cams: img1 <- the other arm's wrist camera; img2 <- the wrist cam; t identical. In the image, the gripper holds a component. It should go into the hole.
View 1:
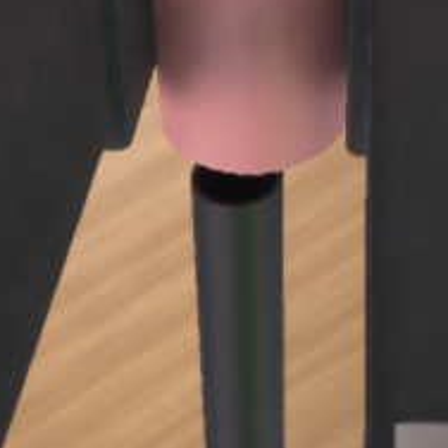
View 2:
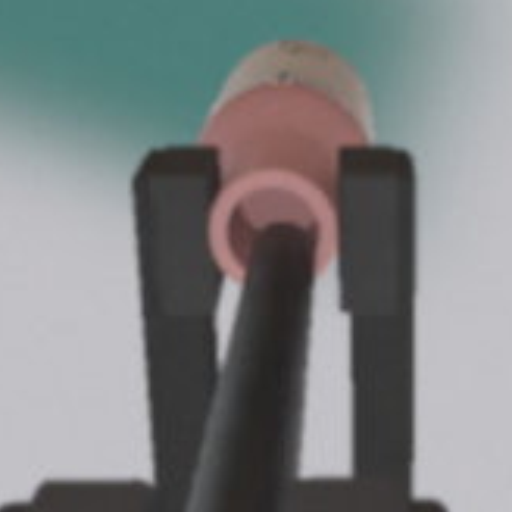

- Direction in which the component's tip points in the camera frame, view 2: [-0.03, -0.42, 0.91]
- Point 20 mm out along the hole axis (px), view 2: [267, 265]
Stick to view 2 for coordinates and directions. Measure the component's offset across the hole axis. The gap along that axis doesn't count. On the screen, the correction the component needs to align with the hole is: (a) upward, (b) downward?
(a) upward
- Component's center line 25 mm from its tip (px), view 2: [276, 298]
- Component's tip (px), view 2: [283, 254]
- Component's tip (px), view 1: [236, 175]
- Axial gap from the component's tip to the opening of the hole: 7 mm
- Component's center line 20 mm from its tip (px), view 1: [241, 310]
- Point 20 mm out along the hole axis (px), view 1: [257, 256]
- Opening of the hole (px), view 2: [273, 234]
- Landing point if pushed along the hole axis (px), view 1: [235, 122]
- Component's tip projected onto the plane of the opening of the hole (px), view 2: [285, 243]
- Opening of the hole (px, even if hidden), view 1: [254, 114]
